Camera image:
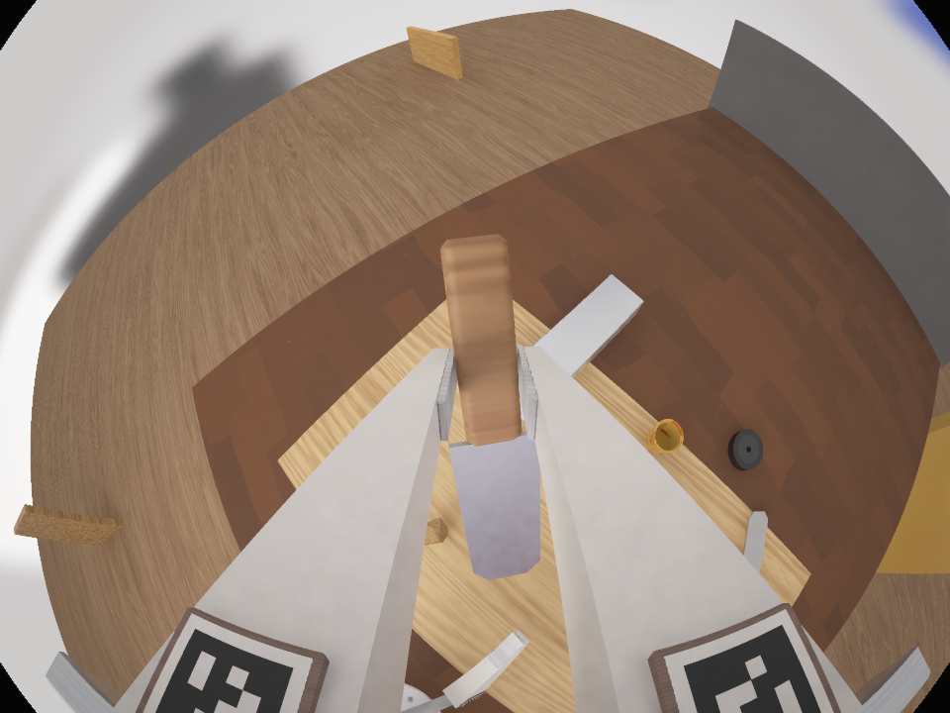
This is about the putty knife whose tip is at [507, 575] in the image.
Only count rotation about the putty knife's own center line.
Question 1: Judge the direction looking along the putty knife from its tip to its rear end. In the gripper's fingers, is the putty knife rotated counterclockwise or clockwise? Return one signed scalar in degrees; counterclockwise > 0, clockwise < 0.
-9
